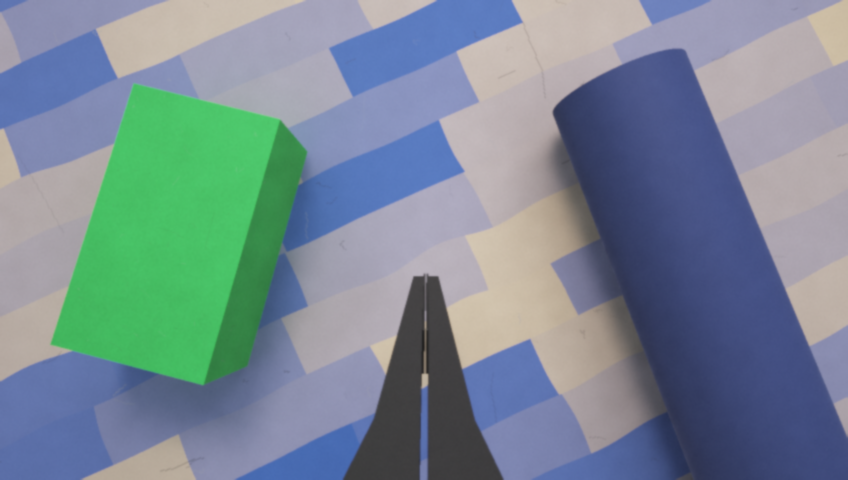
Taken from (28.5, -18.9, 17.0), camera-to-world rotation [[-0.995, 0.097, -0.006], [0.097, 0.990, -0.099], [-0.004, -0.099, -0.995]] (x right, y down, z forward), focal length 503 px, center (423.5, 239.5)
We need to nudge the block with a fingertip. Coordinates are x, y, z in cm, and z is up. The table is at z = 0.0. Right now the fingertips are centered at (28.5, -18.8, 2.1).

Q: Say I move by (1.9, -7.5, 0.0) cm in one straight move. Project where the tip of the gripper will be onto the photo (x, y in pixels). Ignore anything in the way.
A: (341, 53)

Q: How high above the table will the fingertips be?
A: 2.1 cm

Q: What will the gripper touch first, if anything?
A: Nothing
